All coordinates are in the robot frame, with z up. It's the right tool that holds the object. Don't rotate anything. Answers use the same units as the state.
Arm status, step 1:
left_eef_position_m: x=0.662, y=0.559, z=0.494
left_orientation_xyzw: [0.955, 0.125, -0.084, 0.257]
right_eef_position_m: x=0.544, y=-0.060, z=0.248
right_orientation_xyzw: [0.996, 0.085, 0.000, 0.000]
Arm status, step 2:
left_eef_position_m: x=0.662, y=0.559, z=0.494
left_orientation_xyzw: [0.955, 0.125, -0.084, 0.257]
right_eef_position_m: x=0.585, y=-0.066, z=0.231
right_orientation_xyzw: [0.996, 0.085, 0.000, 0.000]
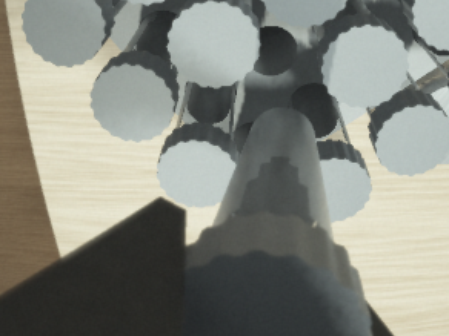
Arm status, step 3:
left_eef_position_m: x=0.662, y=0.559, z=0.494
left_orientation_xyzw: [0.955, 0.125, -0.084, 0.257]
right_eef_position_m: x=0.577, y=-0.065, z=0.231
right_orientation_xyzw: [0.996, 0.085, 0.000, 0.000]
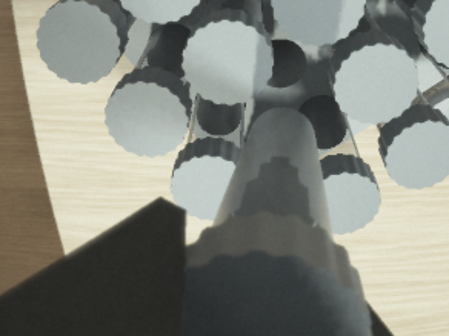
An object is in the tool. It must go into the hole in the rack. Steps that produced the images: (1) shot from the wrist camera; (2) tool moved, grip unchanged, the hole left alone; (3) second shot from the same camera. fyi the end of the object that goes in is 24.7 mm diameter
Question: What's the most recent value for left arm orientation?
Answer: [0.955, 0.125, -0.084, 0.257]
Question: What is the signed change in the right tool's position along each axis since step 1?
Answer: x=0.033, y=-0.005, z=-0.017
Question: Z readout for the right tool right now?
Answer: 0.231 m
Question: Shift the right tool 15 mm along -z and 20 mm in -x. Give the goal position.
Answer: x=0.557, y=-0.065, z=0.216
